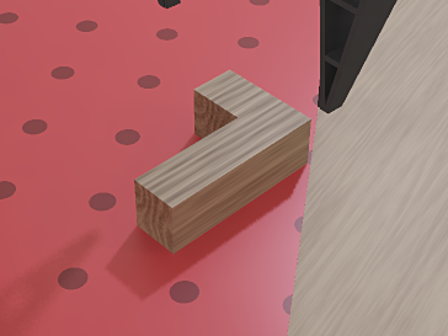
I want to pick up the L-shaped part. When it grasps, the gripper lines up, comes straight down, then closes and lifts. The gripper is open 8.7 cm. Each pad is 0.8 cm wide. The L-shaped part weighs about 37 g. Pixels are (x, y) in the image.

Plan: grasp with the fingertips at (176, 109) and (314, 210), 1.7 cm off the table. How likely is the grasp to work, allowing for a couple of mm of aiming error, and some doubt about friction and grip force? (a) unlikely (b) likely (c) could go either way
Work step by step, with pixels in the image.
Way in: clear.
The fingers overlap it by 0.8 cm from their tips.
Width at the pads: 2.2 cm
Once gripped, the pads press on it head-on.
Weight: about 37 g
Center of mass: (228, 155), 0.7 cm horizontally from the middle of where it's gripped
The pads can hold that.
Answer: b
